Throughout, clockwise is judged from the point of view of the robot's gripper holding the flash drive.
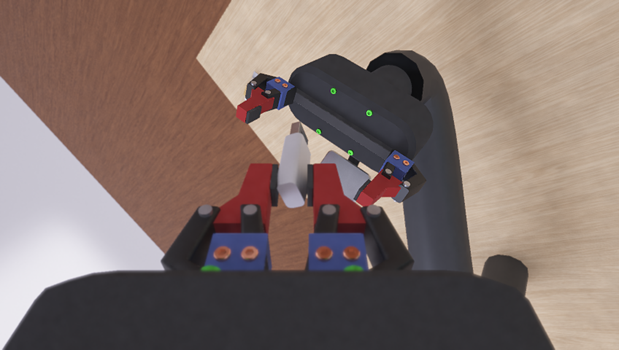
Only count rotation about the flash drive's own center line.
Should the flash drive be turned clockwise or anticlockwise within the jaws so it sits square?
clockwise
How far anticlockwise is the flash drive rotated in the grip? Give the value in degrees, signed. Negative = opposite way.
19
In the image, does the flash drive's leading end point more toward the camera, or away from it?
away
